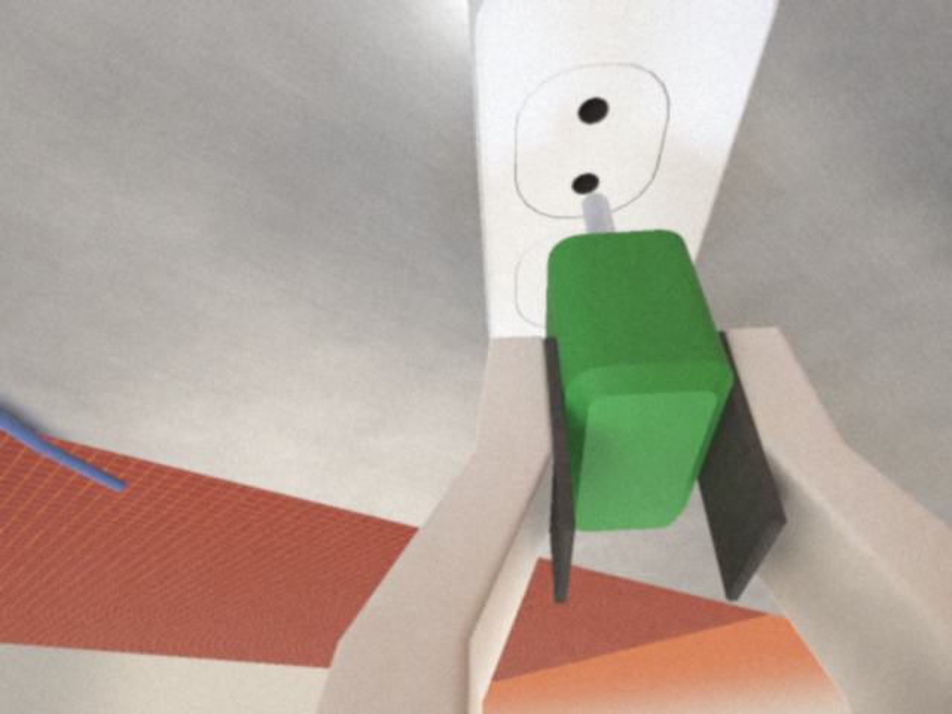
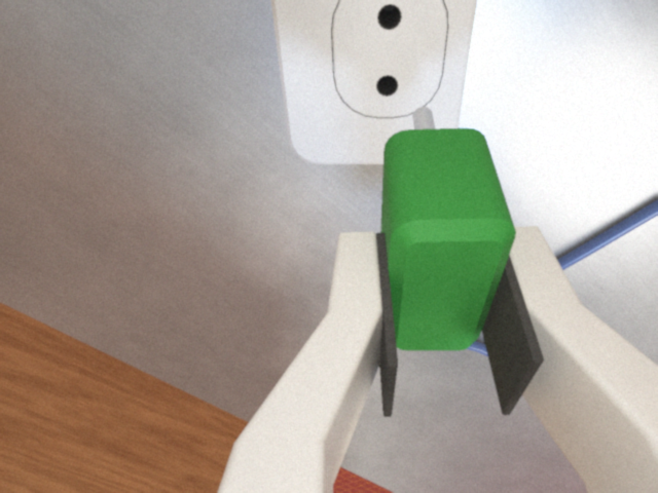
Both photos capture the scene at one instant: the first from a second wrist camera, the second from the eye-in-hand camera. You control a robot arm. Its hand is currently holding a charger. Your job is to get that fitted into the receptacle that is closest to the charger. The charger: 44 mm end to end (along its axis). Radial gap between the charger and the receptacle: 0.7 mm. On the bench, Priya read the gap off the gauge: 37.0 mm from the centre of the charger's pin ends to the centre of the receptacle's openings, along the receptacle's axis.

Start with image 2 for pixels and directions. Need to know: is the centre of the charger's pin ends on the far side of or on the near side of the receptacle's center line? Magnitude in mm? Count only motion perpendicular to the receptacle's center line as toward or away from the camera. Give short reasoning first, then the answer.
Image 2: tip at [418, 149], receptacle at [388, 53]
Image 1: tip at [590, 248], receptacle at [589, 149]
Let g be the gap along the axis, d the offset away from image 2's camera, and s the offset to the right in image 2
s ≈ 5.5 mm
In image 2 it looks 21.6 mm out along the axis: 0.33 g + 0.94 d - 0.05 s = 21.6
In image 1 it looks 15.7 mm out along the axis: 0.65 g - 0.75 d - 0.11 s = 15.7
Solving: g = 37.0 mm, d = 10.3 mm
Final answer: far side, 10.3 mm
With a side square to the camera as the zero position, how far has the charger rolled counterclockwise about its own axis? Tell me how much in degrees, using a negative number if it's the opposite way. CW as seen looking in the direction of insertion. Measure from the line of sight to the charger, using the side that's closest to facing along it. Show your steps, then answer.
Across its tip, its midline runs from [409, 149] to [427, 149]
Square to the camera, that would run from [409, 151] to [427, 147]
So it's rolled about 12° clockwise
Final answer: -12
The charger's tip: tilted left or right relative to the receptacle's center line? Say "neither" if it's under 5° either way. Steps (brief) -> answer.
Tip at [418, 149]
30 mm back along its center line: [433, 244]
If it were straight, that would be at [428, 231]
The difference has a component of 4.0 px right
At about 5.37 px/mm, that's 4.0 / 5.37 = 0.7 mm
Its tail end leans asin(0.7 / 30) = 1° that way, so its tip points left
Final answer: neither
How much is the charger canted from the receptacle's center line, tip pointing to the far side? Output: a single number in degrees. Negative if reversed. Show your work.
If it were straight, the charger would be seen about 31° from end-on
It's seen about 38° from end-on
Its tail end leans 38 - 31 = 7° to the far side, so its tip points to the near side
Final answer: -7
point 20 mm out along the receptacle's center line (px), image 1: [606, 215]
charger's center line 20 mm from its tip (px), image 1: [607, 334]
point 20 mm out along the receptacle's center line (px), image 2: [389, 81]
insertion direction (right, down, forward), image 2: [0.08, -0.67, 0.74]
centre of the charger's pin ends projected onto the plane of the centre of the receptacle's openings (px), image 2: [410, 85]
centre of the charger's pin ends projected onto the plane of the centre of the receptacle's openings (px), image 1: [559, 114]
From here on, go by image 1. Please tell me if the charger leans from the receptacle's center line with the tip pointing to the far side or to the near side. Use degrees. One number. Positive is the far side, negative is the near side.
7
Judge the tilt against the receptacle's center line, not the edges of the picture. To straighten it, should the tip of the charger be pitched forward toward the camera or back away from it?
The tip should be pitched forward toward the camera.
